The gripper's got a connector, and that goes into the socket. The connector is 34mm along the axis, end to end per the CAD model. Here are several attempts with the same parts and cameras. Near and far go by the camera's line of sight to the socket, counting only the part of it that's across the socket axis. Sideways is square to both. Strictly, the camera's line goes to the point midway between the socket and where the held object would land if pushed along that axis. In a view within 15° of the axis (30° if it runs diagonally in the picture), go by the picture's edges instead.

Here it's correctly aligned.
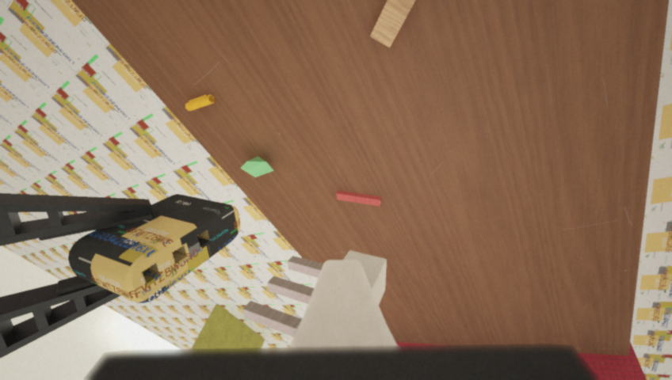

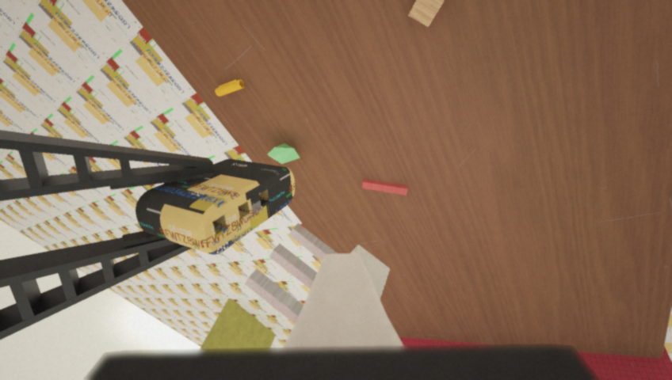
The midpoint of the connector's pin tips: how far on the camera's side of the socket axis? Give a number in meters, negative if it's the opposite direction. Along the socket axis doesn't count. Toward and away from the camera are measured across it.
0.013
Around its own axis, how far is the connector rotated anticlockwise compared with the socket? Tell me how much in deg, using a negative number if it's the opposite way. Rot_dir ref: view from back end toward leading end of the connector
0.0
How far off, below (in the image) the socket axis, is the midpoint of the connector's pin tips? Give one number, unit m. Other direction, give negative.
0.010
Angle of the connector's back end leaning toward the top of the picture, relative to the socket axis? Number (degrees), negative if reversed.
-22.3
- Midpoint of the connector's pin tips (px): (274, 249)
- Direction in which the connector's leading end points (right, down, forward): [-0.79, -0.61, 0.04]

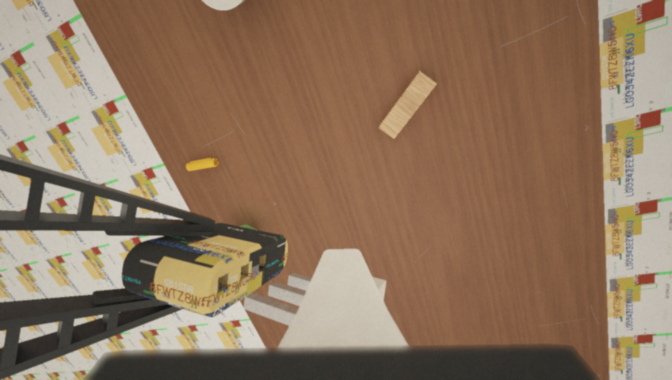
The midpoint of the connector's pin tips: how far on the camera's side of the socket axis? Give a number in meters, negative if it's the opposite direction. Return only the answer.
0.005
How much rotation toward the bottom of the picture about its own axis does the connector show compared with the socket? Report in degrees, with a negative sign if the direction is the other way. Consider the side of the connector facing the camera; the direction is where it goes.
-2.8
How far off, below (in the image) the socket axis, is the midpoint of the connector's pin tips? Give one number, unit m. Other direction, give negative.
0.003
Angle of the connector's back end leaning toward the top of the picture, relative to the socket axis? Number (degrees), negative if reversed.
-2.5
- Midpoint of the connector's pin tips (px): (271, 288)
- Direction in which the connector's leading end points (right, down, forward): [-0.91, -0.14, 0.39]

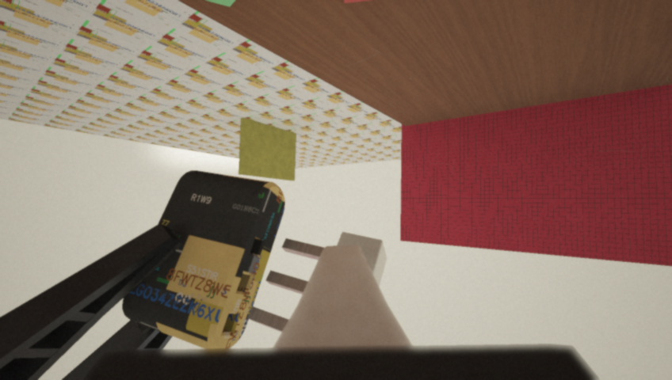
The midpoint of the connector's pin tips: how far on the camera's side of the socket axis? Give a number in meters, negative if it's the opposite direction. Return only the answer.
-0.005
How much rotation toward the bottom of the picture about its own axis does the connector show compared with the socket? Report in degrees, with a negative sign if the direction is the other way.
-13.1
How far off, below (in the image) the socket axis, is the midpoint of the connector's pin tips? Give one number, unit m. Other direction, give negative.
-0.004
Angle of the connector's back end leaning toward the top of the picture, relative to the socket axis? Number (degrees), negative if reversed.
-1.6
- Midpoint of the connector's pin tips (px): (270, 277)
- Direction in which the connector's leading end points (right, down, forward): [-0.91, -0.14, 0.39]

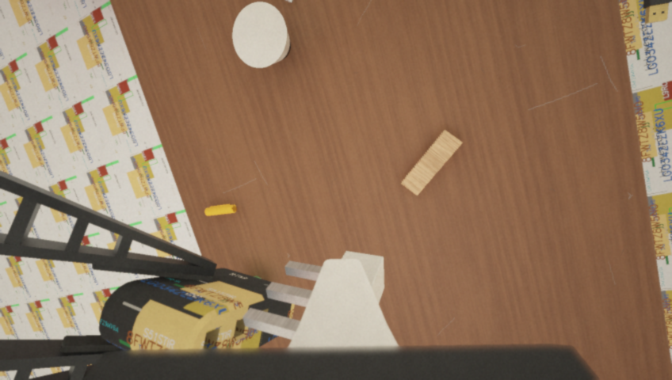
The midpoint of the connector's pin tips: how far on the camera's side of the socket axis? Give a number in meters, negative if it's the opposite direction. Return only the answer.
-0.002
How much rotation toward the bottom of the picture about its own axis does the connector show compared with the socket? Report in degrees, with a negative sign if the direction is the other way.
31.1
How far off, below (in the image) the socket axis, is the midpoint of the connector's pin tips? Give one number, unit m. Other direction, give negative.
-0.013
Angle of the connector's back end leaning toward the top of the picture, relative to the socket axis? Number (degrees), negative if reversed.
3.6
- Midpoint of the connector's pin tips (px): (269, 289)
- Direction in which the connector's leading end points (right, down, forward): [-0.93, -0.07, 0.37]

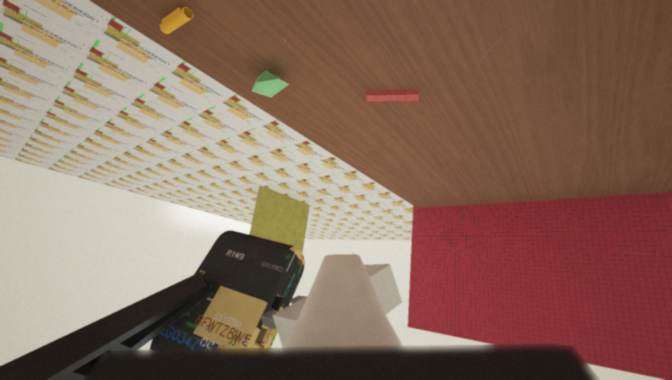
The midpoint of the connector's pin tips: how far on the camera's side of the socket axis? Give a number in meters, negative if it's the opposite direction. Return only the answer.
-0.002
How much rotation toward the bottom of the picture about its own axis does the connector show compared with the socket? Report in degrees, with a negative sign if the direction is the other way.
-40.2
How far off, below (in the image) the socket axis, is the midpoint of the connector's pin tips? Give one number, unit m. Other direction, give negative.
-0.014
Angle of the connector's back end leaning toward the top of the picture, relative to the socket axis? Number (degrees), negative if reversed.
3.1
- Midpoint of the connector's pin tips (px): (295, 302)
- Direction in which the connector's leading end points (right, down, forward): [-0.61, 0.22, 0.76]

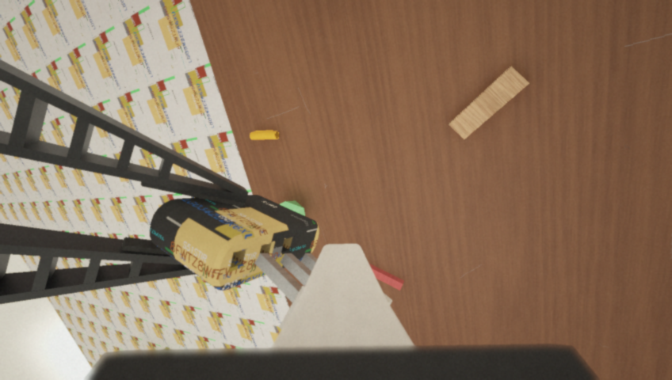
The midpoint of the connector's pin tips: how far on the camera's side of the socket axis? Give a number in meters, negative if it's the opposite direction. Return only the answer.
-0.003
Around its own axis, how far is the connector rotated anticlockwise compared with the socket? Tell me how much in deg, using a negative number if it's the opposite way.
-10.6
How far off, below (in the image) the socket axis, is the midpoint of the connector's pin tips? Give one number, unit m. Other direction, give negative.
-0.001
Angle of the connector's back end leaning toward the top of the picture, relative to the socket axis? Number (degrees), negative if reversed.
-11.8
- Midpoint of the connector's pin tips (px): (285, 257)
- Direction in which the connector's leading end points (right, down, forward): [-0.71, -0.48, 0.51]

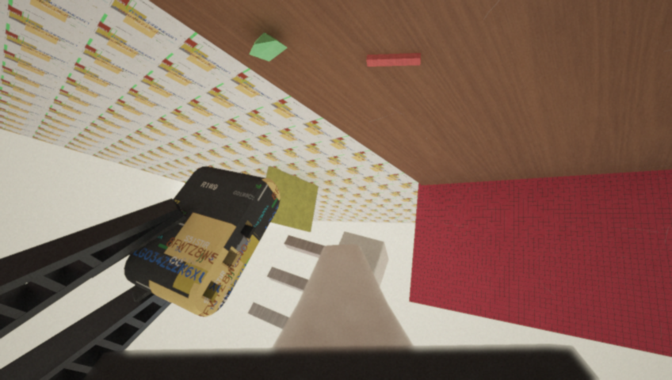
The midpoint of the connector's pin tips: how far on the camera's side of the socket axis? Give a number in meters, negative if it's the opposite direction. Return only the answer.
0.001
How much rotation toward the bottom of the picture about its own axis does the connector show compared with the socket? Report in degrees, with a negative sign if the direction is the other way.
0.0
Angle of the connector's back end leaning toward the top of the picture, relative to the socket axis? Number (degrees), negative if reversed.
-0.3
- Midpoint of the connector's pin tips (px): (271, 273)
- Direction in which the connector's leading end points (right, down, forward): [-0.89, -0.18, 0.41]
